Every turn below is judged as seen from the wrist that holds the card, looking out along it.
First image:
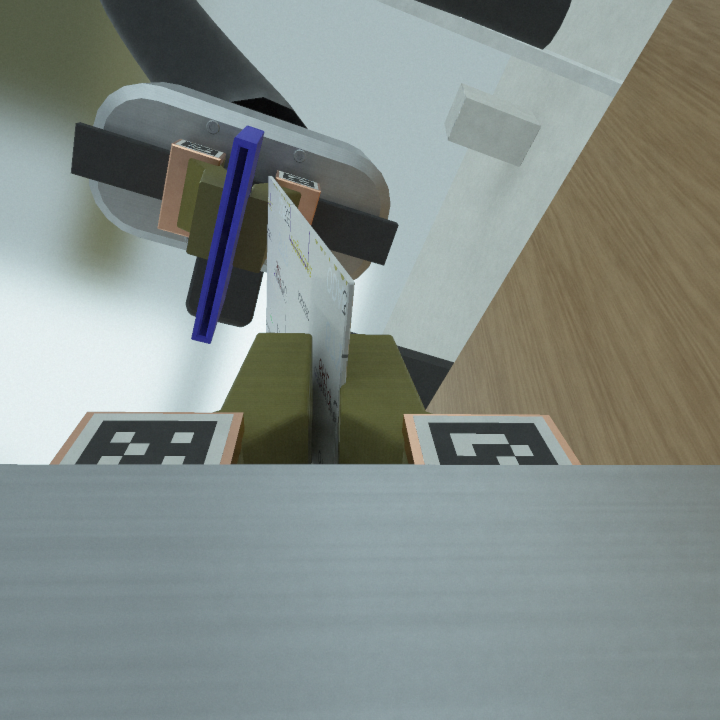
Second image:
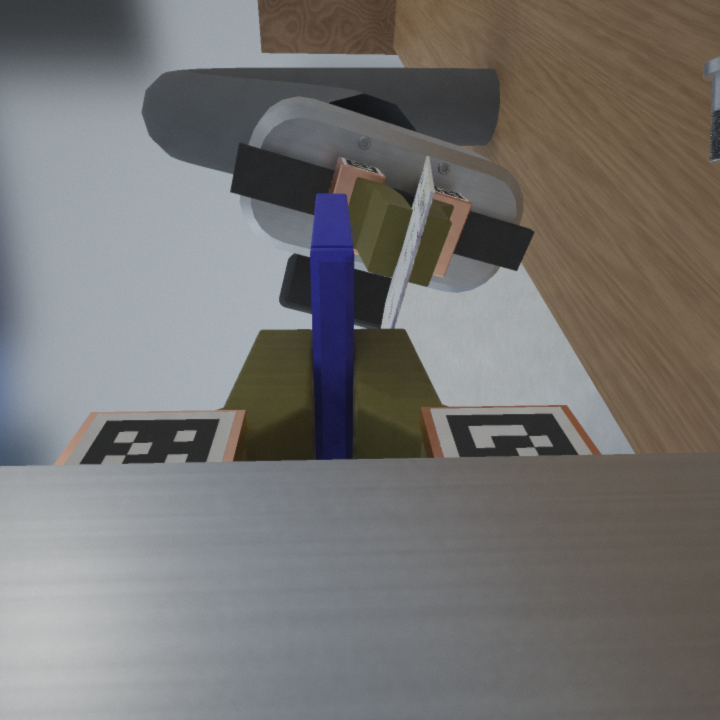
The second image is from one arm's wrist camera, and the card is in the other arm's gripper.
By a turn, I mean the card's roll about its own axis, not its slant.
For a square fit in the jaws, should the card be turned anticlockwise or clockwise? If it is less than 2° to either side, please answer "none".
anticlockwise
